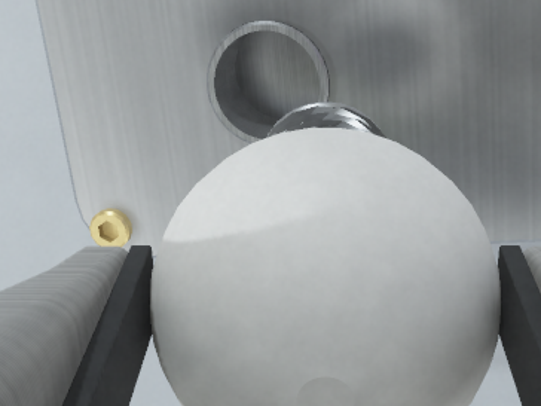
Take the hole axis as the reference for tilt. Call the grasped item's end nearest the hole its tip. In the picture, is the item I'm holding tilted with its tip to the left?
Yes
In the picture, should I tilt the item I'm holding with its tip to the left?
No
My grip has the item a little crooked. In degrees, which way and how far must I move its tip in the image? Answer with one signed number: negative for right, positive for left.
-7.2°
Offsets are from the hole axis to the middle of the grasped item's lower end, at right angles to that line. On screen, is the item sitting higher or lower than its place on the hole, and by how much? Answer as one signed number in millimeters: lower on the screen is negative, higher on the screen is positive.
-1.3 mm
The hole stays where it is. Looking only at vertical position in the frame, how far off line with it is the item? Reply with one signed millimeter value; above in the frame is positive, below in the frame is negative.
-1.3 mm
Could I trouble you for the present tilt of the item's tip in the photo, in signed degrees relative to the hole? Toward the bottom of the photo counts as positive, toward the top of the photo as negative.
-5.4°
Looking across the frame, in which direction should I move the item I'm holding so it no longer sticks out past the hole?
To the left.
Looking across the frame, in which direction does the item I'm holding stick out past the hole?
To the right.
